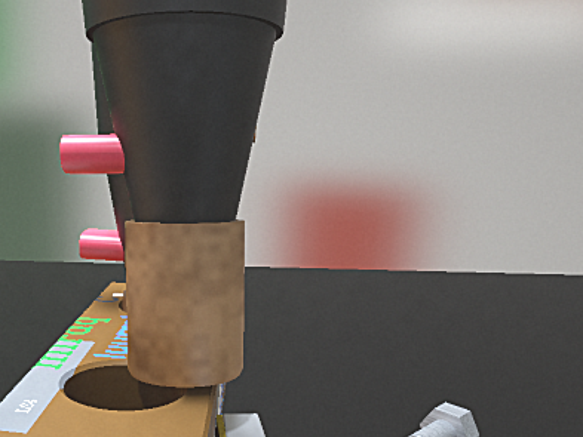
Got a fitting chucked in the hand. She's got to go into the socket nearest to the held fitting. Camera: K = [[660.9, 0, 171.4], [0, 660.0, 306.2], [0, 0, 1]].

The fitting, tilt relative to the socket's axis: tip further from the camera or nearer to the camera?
Nearer
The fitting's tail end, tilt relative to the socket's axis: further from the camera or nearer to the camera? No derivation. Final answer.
Further
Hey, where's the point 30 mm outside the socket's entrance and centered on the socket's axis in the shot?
(128, 217)
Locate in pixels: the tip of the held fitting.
(185, 371)
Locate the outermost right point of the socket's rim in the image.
(183, 385)
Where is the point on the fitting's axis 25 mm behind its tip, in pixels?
(184, 236)
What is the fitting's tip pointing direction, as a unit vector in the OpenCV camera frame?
[0.01, 0.98, 0.17]
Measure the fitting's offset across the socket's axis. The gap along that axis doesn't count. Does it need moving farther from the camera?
No.
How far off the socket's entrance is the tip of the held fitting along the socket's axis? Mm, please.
1.4 mm
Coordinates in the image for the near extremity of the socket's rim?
(119, 408)
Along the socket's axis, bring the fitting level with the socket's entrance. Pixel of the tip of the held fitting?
(184, 378)
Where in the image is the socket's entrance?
(123, 382)
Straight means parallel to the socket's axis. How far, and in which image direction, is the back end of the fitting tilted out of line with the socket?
3° to the left
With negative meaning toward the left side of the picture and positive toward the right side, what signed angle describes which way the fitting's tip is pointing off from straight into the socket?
+3°
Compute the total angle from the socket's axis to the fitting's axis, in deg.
7
